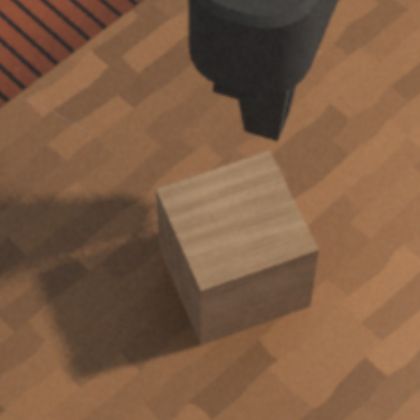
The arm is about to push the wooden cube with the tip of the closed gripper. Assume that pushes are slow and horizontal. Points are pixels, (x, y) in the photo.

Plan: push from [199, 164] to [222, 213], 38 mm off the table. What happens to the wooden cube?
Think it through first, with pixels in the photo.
In the photo, it goes mostly down.
The center of mass is at [235, 249]. Projected to the push's height, it's at [235, 242].
The push's line passes through the center of mass.
Pushing down, through the center of mass, slides it with almost no turn.
Answer: It slides along with almost no turn.
